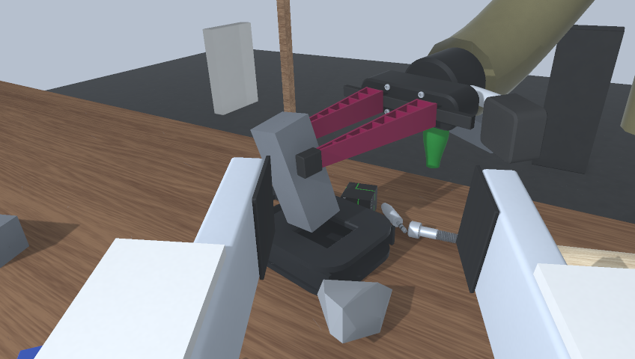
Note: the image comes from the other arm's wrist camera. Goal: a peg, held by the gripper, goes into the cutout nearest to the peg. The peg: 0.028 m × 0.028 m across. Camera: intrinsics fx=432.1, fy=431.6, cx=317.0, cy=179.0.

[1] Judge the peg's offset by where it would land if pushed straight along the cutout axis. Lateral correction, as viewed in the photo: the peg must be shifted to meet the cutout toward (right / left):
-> Right
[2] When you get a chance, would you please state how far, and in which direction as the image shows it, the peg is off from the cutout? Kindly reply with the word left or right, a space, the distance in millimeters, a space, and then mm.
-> left 8.1 mm
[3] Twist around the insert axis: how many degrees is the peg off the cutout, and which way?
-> 5°, clockwise
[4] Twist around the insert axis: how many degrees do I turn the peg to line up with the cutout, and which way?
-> 5°, counterclockwise
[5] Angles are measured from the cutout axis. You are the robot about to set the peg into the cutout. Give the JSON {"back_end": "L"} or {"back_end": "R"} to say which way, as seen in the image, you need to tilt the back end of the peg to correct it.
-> {"back_end": "R"}
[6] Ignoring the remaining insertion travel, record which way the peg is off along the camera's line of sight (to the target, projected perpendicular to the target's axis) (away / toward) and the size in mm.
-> Away, 7.9 mm
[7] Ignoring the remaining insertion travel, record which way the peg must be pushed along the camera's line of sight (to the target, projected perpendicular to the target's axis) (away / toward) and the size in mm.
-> Toward, 7.9 mm
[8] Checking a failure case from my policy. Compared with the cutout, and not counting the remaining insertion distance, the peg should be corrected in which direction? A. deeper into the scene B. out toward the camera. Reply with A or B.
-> B
